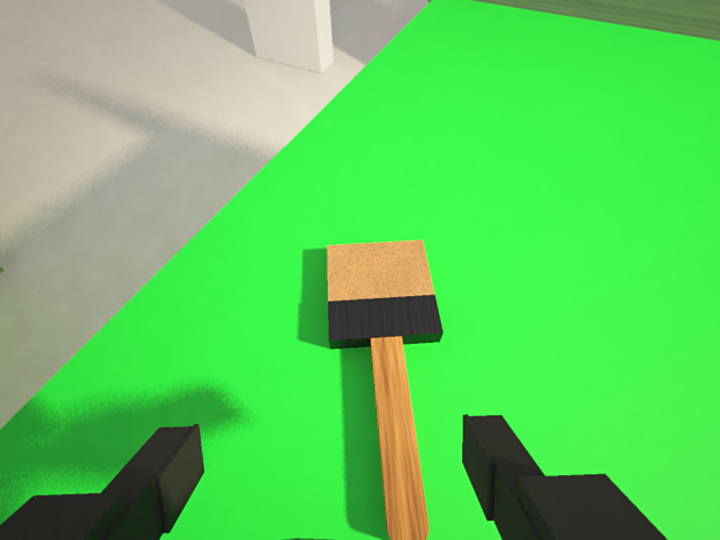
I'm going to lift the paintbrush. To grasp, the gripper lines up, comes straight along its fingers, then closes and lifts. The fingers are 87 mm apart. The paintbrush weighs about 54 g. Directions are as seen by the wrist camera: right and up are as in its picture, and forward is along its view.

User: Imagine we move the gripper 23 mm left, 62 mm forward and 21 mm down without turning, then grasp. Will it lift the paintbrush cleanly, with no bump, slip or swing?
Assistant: No
